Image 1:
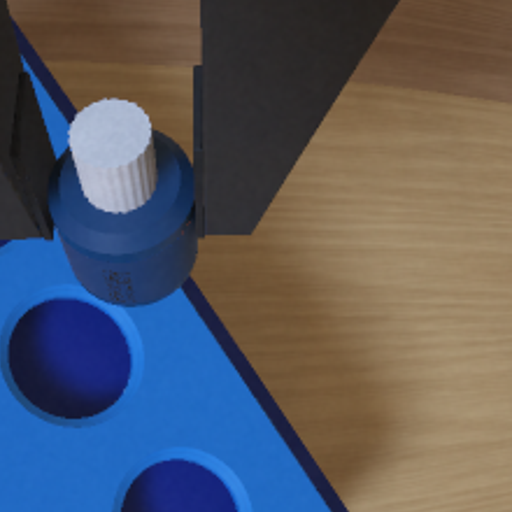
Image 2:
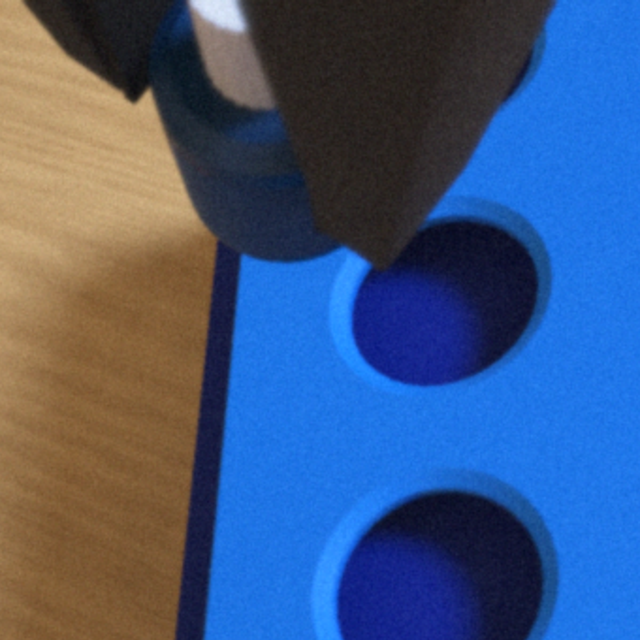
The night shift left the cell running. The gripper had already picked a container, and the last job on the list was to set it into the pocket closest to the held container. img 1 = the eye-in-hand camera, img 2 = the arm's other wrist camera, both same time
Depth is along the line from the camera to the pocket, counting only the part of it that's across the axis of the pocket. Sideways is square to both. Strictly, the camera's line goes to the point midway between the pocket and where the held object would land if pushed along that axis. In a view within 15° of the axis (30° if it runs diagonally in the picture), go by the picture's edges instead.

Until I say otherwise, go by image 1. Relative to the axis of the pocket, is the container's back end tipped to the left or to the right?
Left
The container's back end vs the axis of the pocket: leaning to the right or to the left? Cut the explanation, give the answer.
Left
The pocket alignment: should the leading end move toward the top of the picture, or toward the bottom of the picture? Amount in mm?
Down, 7.5 mm
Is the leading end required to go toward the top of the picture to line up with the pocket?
No
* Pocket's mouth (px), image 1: [72, 354]
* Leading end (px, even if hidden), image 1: [134, 251]
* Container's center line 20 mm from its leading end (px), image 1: [122, 192]
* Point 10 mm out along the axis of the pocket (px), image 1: [85, 337]
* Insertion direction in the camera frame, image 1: [-0.38, 0.23, 0.89]
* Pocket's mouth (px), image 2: [438, 292]
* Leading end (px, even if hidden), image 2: [288, 176]
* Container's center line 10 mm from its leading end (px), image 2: [279, 130]
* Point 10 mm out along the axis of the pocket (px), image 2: [413, 248]
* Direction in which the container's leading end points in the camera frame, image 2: [-0.01, 0.23, 0.97]
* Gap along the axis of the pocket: 32.1 mm
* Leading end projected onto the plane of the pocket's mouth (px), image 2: [388, 332]
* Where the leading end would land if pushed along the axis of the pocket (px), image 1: [86, 318]
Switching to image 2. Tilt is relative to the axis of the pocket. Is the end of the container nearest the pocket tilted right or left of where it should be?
left
